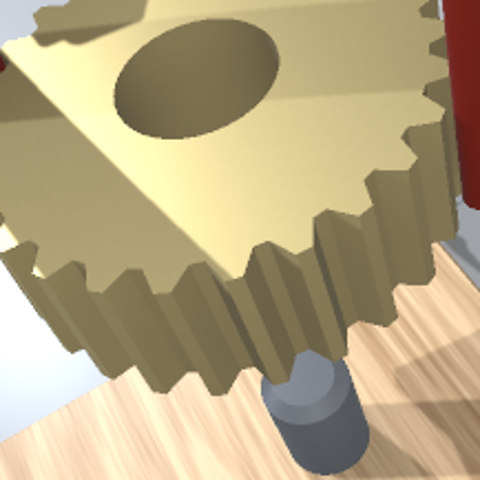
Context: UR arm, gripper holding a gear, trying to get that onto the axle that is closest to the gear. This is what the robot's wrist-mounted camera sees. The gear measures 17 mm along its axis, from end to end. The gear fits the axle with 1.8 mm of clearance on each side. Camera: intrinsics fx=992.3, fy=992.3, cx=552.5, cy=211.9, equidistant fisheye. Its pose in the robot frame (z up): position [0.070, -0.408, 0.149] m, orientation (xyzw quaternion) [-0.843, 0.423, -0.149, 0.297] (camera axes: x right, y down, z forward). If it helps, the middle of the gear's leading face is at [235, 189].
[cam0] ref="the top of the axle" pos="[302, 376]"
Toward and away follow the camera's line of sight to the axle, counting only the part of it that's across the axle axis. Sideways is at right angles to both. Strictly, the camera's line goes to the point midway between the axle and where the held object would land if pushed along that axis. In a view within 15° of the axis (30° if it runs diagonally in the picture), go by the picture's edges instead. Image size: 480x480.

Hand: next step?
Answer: It's lined up and straight, so slide it straight on.
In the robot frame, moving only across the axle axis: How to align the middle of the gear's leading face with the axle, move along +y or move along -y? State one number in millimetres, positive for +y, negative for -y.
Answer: 1.1
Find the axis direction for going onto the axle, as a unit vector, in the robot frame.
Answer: [0.00, 0.00, -1.00]
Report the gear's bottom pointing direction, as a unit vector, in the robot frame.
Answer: [0.00, 0.00, -1.00]
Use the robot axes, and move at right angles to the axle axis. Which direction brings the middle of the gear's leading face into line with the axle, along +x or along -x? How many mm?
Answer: 0.5 mm -x
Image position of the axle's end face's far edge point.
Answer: [291, 351]
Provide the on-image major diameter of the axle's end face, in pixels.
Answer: 65
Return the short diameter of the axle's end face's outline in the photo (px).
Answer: 56
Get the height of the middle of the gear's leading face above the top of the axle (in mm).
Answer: 42.3
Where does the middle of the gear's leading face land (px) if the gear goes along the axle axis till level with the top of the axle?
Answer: [309, 378]
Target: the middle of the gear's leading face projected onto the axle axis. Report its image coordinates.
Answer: [226, 187]
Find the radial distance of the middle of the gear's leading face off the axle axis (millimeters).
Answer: 1.2
